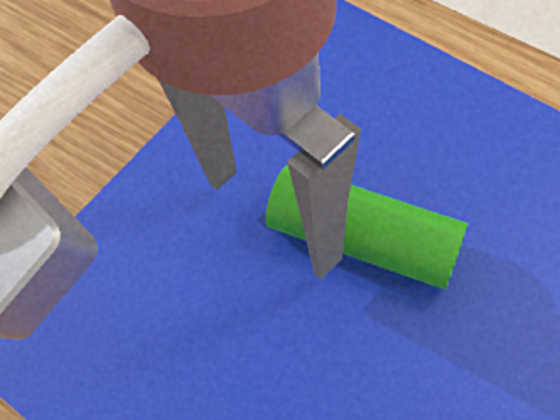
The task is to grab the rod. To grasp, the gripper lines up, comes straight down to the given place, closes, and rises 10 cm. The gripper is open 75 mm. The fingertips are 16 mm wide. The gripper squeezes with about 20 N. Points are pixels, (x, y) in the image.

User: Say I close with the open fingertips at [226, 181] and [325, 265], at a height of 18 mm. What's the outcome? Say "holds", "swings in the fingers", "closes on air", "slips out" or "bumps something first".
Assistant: slips out
